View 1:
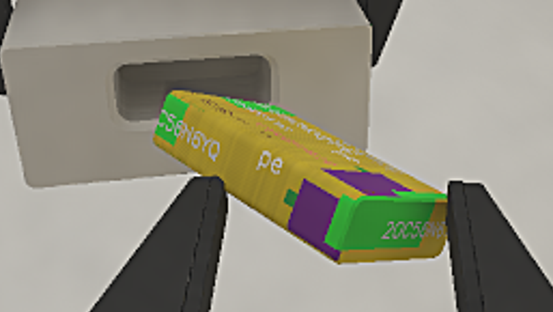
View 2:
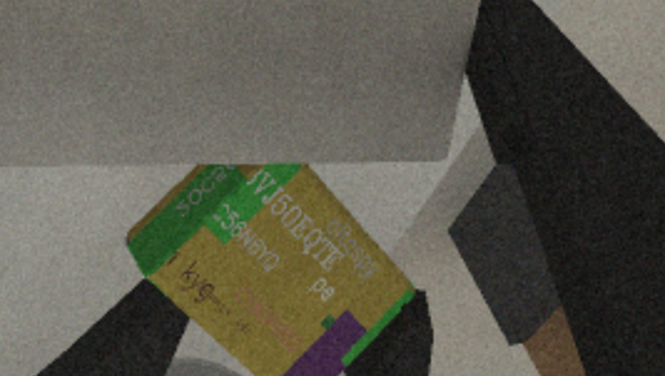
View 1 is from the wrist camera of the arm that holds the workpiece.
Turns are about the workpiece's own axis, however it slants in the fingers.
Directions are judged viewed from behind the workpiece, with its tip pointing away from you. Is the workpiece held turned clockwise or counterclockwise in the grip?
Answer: clockwise
